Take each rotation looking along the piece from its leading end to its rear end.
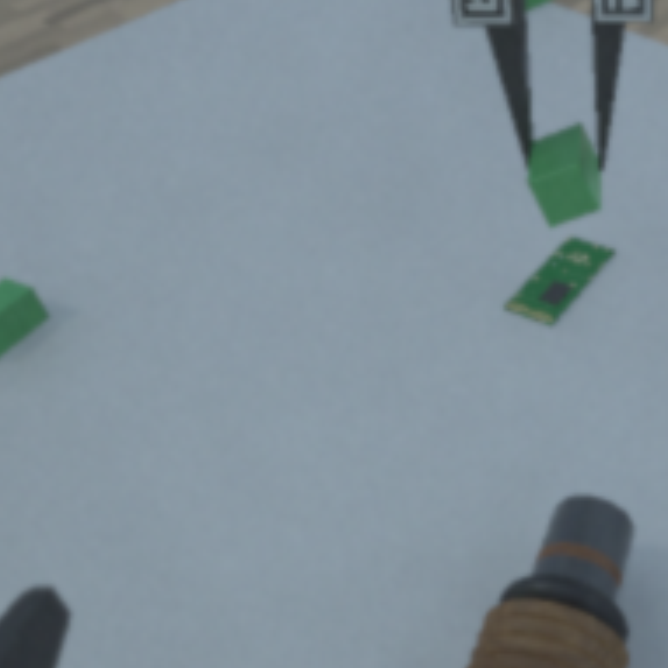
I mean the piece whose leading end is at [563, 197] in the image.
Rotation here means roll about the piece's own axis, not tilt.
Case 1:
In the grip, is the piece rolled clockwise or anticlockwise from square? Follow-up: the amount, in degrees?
21° anticlockwise
